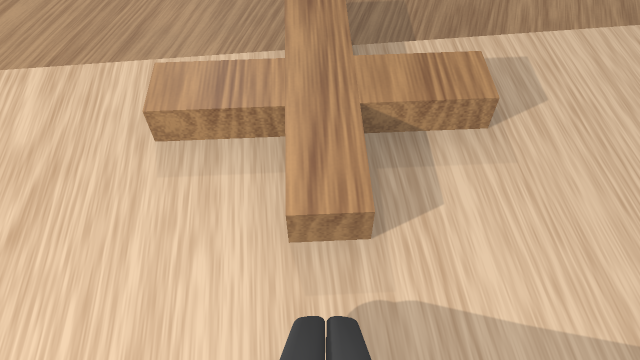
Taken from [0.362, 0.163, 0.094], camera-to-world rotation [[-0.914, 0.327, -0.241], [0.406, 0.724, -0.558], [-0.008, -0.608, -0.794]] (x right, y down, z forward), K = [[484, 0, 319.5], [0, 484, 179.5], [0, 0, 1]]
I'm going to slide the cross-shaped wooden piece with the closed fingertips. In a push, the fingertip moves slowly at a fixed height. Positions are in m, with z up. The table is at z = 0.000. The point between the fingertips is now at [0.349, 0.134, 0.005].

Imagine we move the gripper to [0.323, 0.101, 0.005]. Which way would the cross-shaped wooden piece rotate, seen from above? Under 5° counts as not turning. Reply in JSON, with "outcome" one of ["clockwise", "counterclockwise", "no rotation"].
{"outcome": "counterclockwise"}

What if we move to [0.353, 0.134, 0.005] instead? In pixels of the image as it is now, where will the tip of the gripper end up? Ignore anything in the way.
[302, 342]
